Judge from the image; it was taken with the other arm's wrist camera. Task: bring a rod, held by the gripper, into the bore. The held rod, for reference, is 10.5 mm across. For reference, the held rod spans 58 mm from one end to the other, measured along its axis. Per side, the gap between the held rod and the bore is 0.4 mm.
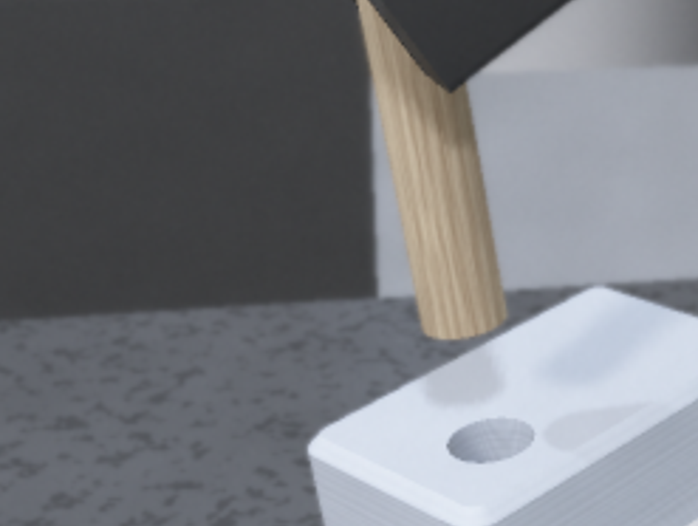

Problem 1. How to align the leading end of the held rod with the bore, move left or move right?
right
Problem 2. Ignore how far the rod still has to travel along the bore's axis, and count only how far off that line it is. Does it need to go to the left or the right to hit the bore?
right
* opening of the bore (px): (490, 439)
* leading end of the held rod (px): (464, 320)
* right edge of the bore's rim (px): (534, 432)
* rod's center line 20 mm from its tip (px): (435, 166)
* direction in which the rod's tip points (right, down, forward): [0.13, 0.91, 0.40]
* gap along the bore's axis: 17.1 mm
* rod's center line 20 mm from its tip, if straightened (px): (438, 167)
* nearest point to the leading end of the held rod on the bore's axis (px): (470, 318)
